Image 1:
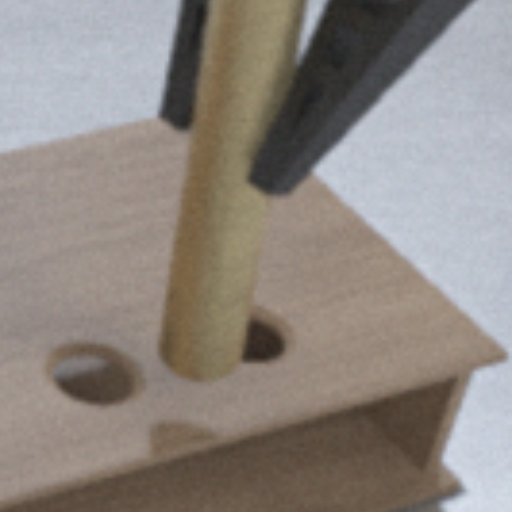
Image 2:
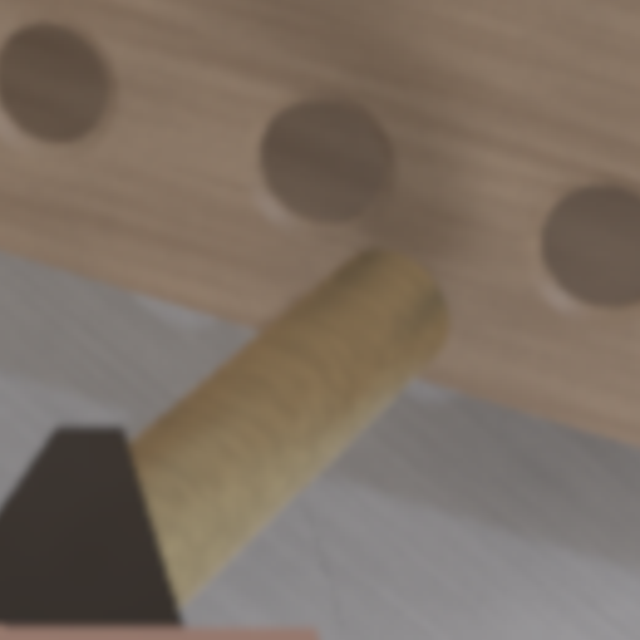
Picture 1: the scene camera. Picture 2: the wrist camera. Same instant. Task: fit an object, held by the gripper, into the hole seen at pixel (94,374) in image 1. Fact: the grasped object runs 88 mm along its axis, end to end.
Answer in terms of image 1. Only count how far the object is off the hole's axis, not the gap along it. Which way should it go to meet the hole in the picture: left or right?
Left
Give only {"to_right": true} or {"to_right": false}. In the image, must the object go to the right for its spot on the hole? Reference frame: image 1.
{"to_right": false}
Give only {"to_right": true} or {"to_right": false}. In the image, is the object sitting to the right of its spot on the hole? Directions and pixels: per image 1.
{"to_right": true}
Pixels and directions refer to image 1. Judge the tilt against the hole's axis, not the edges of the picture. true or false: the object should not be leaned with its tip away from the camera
true
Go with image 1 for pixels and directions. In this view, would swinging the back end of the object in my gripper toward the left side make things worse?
Yes
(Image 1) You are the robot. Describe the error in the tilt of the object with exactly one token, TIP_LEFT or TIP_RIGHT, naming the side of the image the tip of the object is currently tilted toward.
TIP_RIGHT
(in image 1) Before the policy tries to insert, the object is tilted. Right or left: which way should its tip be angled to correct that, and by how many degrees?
Left, 4 degrees
